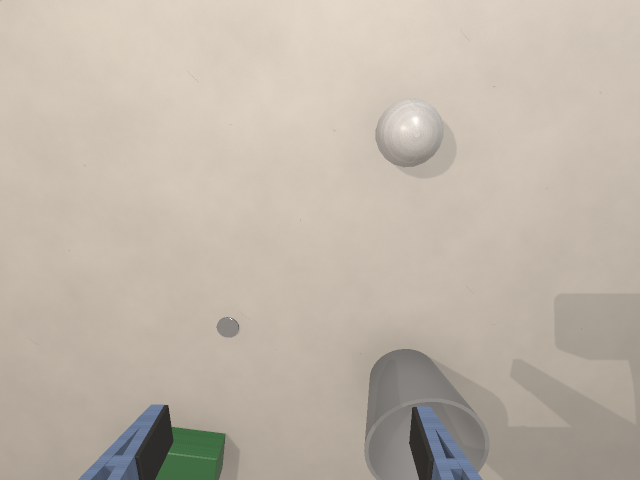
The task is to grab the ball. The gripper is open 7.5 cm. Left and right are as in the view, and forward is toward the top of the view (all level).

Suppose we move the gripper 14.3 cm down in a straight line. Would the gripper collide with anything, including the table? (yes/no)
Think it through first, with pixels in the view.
Path of the gripper's tip: (290, 423) to (308, 263)
Height above the table: 19.2 cm to 4.9 cm
Nothing is in the way.
Answer: no
